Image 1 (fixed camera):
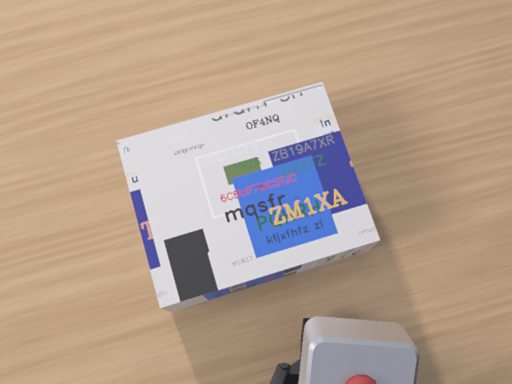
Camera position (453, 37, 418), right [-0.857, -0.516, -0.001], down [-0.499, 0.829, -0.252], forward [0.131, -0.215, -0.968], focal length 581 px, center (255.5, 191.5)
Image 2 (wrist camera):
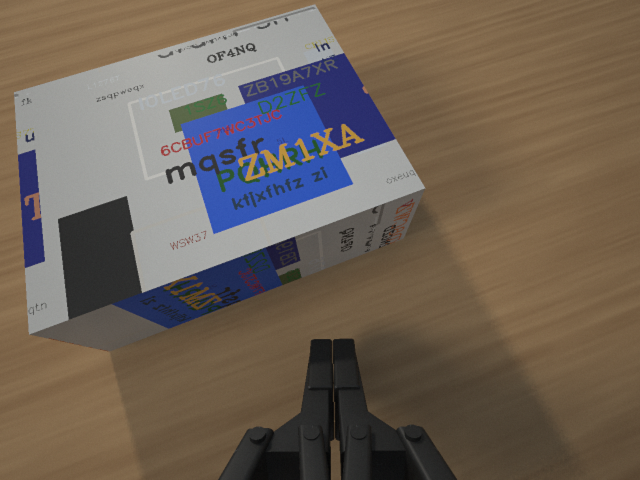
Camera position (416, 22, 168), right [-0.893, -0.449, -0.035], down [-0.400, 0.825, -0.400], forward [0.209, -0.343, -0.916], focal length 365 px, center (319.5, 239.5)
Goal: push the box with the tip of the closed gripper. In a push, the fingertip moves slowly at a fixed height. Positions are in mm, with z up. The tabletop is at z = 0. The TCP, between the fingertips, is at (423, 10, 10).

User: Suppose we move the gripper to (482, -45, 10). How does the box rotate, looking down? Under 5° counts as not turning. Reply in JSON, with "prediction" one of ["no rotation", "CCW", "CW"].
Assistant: {"prediction": "CCW"}

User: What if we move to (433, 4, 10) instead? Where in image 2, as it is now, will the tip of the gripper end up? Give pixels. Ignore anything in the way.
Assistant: (317, 338)

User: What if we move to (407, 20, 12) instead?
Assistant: (358, 406)

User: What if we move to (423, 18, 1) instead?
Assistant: (325, 382)

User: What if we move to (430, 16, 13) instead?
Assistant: (309, 369)

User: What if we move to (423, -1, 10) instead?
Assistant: (343, 339)
